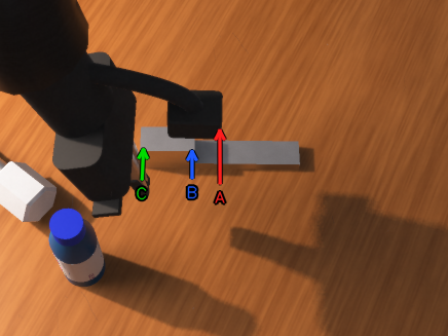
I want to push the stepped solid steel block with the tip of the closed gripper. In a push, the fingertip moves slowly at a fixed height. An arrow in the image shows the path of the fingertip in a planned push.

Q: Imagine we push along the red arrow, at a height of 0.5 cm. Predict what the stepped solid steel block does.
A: It slides, and turns counterclockwise by about 40° (seen from above).
